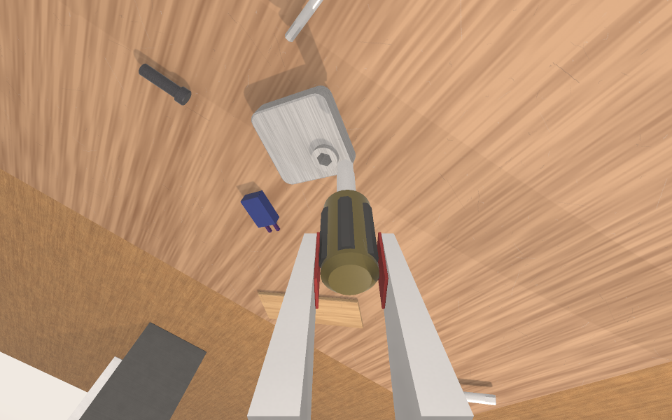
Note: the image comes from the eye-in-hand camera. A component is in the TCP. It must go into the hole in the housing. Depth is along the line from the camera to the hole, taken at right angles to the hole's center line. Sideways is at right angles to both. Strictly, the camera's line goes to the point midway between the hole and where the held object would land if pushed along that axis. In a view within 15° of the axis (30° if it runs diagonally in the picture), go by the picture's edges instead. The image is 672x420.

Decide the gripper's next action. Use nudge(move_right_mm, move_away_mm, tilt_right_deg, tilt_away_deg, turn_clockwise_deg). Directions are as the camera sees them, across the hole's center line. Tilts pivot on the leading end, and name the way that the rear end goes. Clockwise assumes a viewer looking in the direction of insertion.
nudge(-12.7, 15.6, -11, 9, -22)
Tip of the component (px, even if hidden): (345, 166)
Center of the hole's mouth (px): (324, 159)
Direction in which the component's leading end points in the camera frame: [0.00, -0.59, 0.81]
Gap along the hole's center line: 0.0201 m
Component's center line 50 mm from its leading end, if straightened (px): (321, 224)
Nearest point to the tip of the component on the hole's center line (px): (315, 177)
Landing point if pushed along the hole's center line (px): (352, 148)
